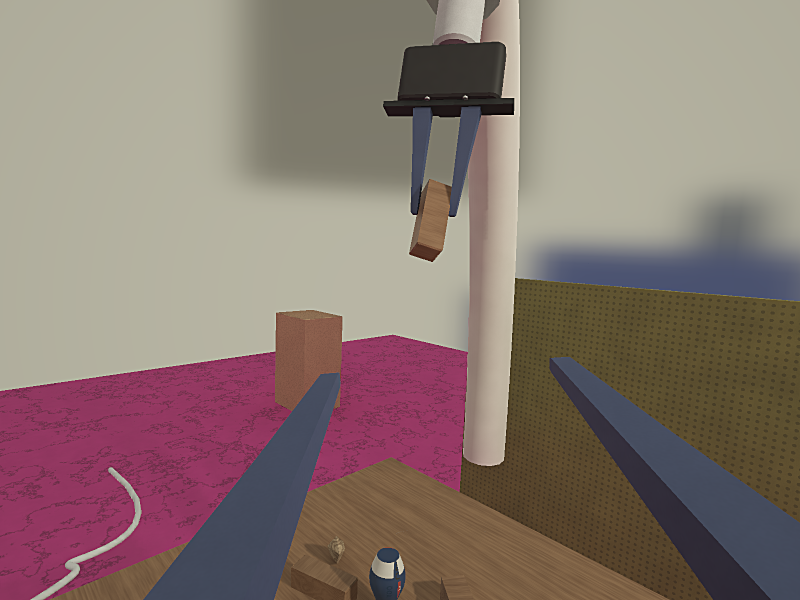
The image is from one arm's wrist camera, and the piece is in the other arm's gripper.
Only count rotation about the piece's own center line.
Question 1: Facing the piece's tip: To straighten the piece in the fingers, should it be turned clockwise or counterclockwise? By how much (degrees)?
29° counterclockwise
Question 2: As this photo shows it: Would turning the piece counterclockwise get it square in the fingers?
yes
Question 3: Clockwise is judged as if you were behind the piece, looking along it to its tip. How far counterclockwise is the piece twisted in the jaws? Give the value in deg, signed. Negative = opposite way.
+29
